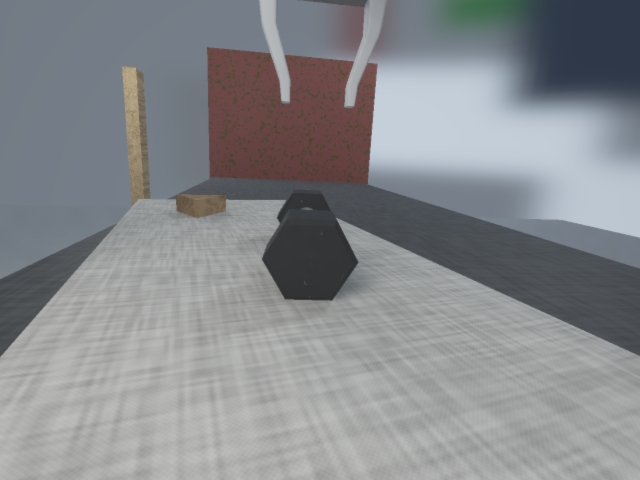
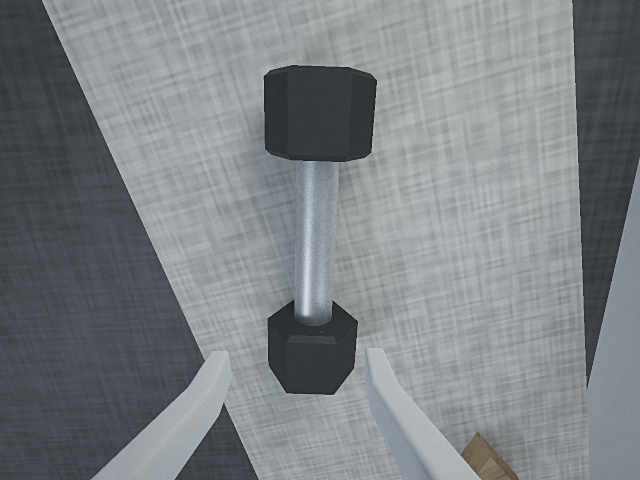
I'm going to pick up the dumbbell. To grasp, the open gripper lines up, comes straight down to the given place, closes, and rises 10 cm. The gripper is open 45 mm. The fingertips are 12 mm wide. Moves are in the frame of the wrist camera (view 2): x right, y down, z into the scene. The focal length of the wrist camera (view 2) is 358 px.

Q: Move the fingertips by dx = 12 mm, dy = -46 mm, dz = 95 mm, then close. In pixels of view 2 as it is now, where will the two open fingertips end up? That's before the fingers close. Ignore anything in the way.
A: [290, 234] and [365, 232]

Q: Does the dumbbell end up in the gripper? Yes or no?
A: Yes
